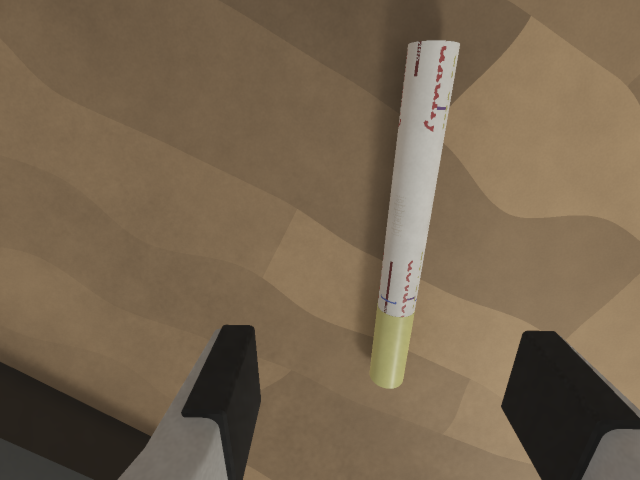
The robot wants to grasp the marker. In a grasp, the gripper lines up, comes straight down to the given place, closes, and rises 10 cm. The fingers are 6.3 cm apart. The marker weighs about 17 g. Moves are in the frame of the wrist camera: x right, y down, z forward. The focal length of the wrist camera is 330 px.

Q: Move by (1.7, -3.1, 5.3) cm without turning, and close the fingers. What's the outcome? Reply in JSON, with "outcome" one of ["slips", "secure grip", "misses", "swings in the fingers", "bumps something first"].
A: {"outcome": "secure grip"}
